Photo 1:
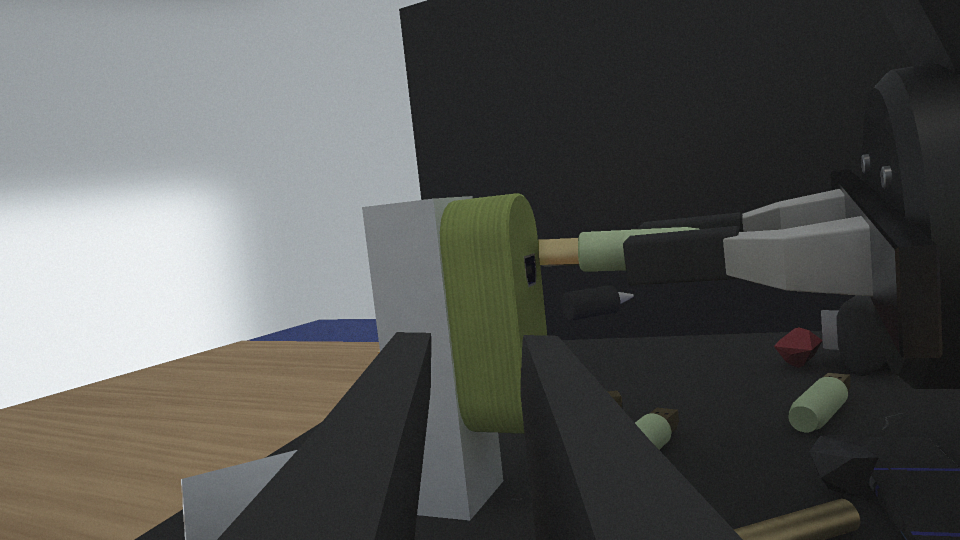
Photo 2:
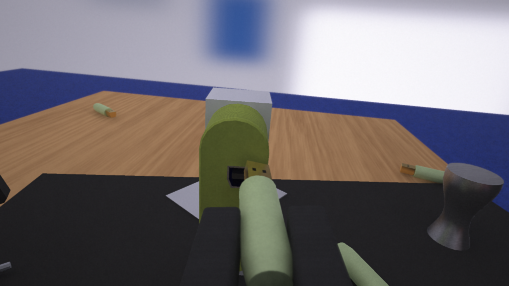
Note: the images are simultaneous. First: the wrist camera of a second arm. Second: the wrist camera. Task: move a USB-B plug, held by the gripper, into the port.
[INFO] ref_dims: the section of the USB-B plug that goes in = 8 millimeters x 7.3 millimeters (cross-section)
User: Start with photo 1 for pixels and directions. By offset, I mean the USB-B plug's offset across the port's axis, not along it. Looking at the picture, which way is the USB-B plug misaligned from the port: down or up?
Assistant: Up

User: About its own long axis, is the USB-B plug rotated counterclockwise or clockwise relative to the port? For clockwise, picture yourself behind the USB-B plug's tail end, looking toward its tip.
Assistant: clockwise

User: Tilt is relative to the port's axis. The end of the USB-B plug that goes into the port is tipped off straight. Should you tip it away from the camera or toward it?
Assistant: away

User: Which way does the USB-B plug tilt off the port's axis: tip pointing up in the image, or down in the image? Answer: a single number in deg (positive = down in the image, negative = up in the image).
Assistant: -2

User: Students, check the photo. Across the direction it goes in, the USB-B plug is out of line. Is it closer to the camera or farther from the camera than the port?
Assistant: Farther
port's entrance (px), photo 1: (530, 270)
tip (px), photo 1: (541, 253)
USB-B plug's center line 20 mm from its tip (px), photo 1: (609, 250)
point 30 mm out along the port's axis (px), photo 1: (634, 263)
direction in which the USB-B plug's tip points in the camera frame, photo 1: [-0.94, 0.03, 0.34]
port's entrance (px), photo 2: (240, 177)
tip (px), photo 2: (255, 171)
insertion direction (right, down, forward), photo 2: [0.00, -0.38, 0.93]
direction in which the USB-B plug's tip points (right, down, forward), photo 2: [-0.06, -0.42, 0.91]
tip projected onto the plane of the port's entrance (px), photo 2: (255, 168)
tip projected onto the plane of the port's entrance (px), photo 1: (534, 254)
